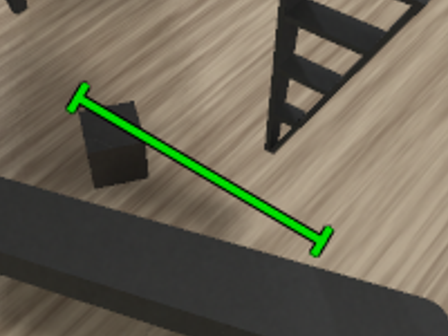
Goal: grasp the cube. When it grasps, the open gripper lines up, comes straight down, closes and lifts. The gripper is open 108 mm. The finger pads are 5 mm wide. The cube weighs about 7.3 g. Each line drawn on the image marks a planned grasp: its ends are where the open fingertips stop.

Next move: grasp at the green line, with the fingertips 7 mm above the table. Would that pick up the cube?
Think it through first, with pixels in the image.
Open fingertips: (78, 97) and (321, 241)
Way in: clear.
The fingers overlap it by 13 mm from their tips.
They only catch its edge, so the first finger pushes it aside.
Answer: No.
